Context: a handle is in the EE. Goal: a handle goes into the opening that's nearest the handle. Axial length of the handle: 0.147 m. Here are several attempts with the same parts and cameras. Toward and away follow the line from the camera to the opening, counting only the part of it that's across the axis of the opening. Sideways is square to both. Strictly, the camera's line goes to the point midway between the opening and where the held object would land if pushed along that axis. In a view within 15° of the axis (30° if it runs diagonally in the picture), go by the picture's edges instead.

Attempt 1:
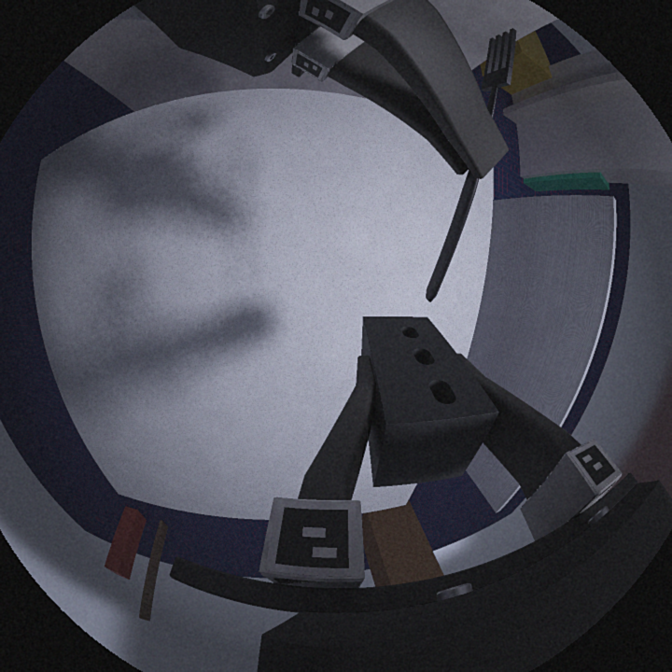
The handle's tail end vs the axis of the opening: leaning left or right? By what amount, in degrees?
right, 15°
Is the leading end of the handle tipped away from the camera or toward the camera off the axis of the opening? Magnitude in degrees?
away, 6°
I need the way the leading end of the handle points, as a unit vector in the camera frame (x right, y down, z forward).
[-0.20, 0.78, 0.59]

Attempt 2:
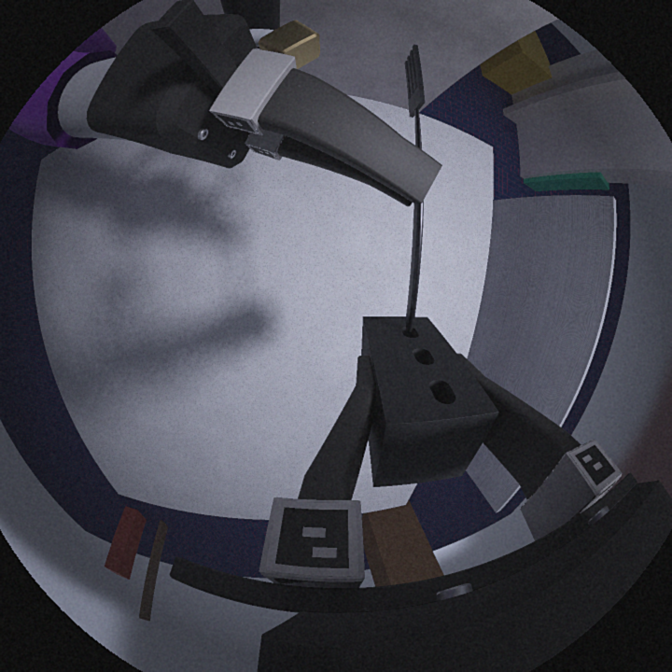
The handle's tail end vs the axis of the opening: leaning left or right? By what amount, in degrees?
0°
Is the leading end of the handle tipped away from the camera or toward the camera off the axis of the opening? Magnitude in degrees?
0°
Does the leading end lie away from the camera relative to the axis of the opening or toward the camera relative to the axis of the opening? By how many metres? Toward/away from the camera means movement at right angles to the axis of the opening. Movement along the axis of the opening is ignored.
away, 0.0020 m
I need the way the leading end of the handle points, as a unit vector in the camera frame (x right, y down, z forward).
[0.01, 0.89, 0.45]

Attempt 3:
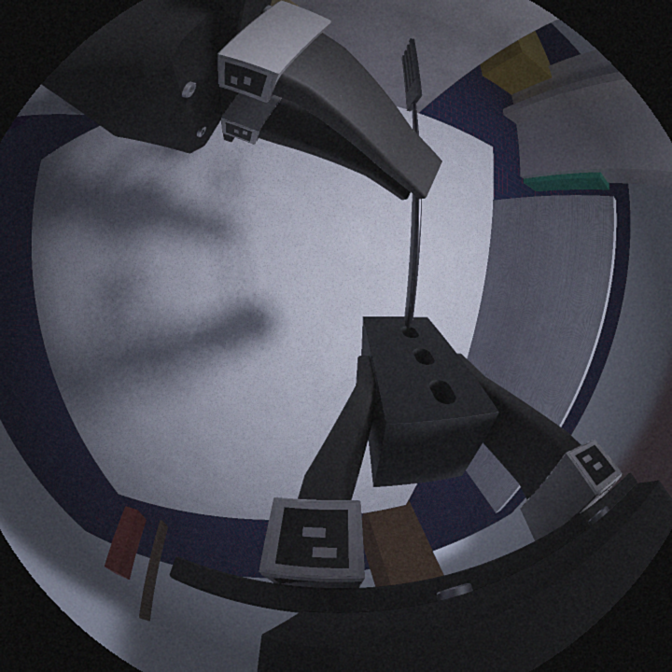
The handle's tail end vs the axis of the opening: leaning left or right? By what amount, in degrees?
0°
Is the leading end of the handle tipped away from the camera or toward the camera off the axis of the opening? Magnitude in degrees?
0°
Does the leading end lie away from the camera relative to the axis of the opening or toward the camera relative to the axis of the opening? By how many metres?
away, 0.0001 m
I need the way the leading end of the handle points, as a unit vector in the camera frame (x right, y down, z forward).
[0.01, 0.89, 0.45]

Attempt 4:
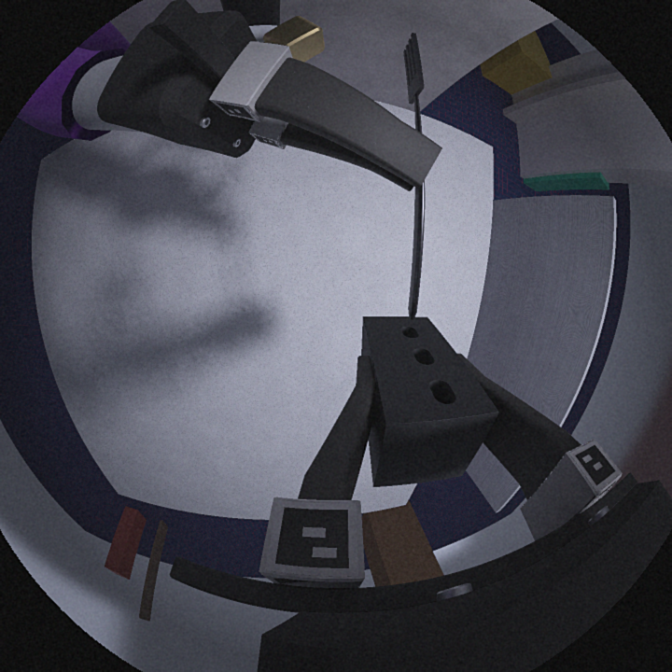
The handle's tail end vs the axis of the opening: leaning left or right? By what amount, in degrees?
0°
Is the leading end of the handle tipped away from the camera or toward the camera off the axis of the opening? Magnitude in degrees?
0°
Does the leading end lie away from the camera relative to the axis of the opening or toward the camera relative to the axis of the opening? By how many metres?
0.0000 m
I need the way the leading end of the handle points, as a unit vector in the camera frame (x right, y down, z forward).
[0.01, 0.89, 0.45]

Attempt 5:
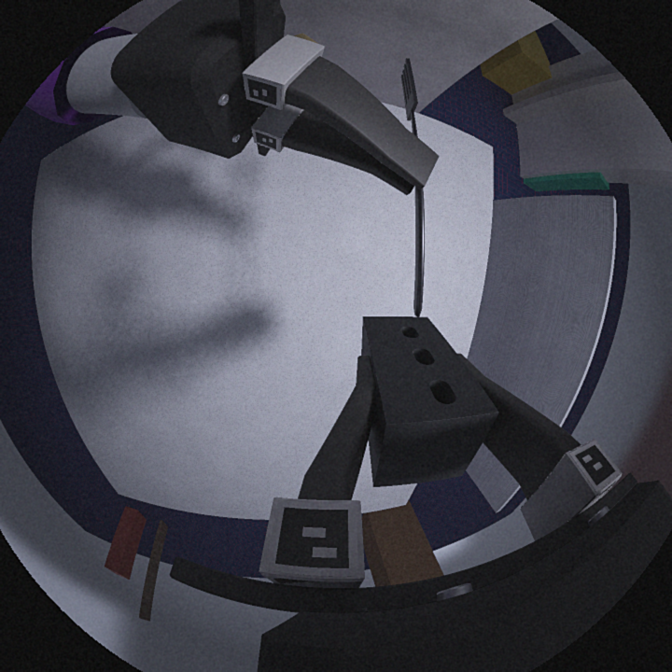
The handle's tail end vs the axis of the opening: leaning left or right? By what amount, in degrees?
left, 3°
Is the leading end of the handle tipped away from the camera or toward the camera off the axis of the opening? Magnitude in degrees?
toward, 9°
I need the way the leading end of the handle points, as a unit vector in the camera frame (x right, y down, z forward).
[0.01, 0.96, 0.29]
